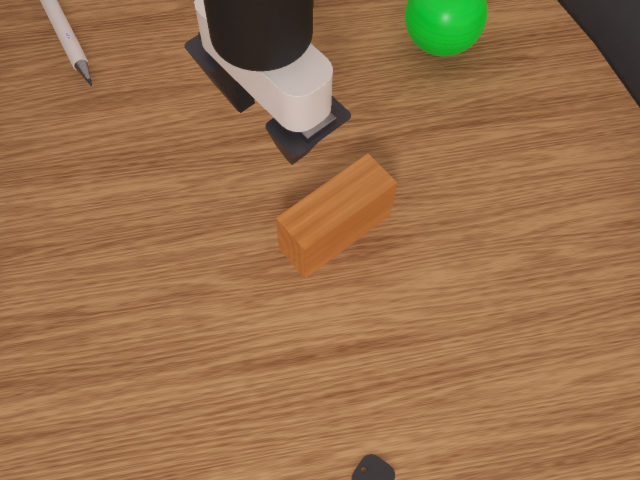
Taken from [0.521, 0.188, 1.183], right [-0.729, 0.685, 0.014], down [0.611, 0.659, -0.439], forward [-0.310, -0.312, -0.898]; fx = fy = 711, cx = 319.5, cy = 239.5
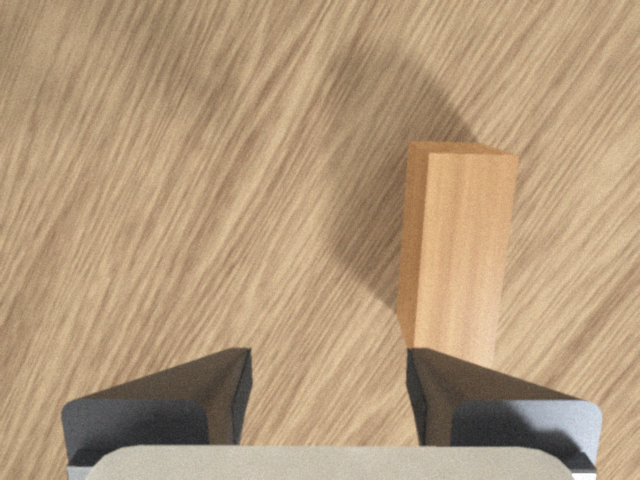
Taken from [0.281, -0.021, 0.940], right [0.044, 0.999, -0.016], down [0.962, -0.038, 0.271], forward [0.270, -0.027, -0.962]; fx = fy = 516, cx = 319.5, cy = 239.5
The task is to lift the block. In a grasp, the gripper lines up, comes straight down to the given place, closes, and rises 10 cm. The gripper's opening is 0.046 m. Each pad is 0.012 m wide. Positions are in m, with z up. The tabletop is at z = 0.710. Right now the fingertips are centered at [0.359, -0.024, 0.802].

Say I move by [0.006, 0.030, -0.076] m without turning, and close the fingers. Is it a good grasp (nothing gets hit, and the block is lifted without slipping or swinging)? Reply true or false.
false

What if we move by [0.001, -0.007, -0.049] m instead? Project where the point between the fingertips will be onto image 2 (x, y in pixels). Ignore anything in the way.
[310, 306]

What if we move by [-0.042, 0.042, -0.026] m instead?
[454, 205]

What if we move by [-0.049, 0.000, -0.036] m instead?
[323, 184]

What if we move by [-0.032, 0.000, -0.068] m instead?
[325, 212]

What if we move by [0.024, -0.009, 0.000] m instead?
[302, 436]

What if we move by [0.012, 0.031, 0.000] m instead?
[431, 399]
